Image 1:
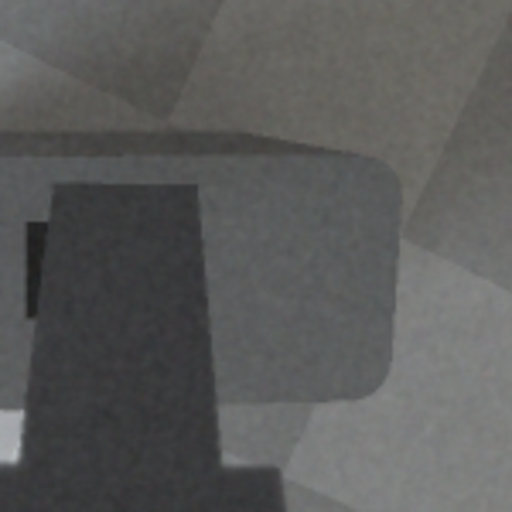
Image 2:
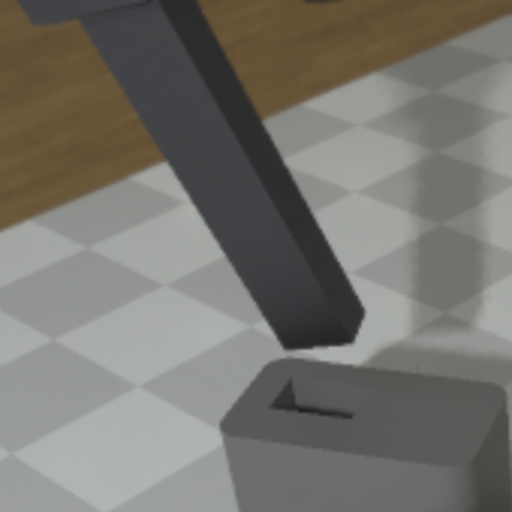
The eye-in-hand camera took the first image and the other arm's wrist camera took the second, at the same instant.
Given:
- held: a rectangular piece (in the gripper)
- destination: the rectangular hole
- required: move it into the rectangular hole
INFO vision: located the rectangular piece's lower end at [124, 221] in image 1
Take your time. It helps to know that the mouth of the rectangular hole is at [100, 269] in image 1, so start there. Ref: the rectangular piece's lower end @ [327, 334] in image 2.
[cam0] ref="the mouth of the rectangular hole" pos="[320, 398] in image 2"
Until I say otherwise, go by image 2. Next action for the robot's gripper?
Tilt the rectangular piece's back end 17.8° right and 6.9° away from the camera, pivoting on its tip. Move the rectangular piece 0.0027 m left and 0.0047 m toward the camera. Then slide it straight in.
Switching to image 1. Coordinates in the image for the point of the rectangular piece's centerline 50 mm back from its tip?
[119, 487]
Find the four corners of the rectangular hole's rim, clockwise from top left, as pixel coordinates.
[25, 221], [175, 220], [172, 316], [24, 319]
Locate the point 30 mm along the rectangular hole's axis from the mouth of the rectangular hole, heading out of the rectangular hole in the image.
[180, 319]
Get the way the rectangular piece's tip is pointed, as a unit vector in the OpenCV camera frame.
[0.05, -0.49, 0.87]
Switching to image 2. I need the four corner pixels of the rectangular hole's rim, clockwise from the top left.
[291, 377], [371, 388], [351, 419], [268, 407]
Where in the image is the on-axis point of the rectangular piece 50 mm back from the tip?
[170, 66]
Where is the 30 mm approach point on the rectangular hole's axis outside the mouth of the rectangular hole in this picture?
[292, 228]
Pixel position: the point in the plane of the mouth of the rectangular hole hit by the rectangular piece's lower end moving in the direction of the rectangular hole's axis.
[334, 380]
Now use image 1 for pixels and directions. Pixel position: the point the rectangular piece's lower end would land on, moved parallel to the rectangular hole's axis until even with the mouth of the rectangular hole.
[103, 211]
